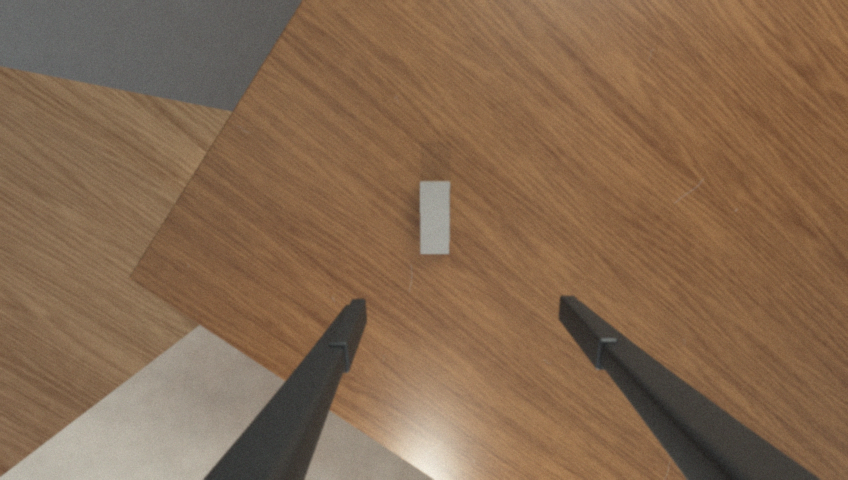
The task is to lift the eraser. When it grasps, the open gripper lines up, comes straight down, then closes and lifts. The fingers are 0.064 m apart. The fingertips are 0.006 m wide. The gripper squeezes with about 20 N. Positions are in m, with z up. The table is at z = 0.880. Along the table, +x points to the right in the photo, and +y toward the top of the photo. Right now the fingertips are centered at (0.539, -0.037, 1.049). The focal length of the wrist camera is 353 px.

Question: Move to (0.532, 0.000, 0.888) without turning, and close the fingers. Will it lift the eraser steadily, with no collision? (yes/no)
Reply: no
